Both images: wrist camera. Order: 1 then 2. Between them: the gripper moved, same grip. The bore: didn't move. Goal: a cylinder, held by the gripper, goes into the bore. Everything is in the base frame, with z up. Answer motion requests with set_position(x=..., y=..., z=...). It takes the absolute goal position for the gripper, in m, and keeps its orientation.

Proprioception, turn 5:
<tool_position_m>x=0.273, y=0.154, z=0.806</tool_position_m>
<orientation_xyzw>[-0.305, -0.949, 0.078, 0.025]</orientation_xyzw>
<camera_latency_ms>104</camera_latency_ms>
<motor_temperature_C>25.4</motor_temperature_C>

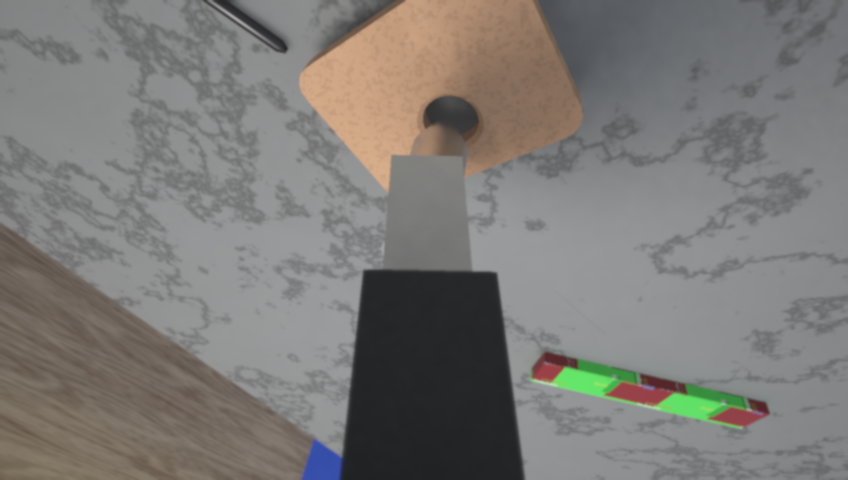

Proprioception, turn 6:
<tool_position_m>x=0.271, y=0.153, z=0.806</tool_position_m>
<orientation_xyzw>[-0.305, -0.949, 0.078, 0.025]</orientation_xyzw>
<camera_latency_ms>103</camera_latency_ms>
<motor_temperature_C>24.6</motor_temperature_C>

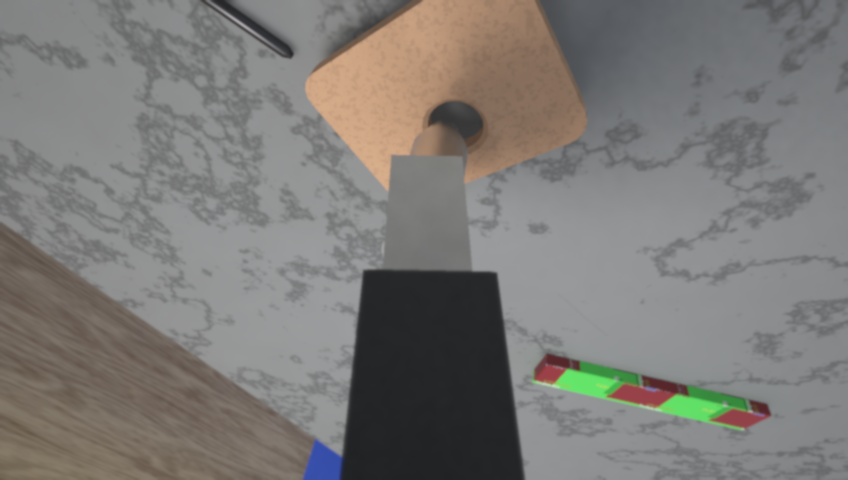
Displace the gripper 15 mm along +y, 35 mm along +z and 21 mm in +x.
set_position(x=0.292, y=0.168, z=0.841)

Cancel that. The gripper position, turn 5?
x=0.273, y=0.154, z=0.806

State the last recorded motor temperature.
24.6 C
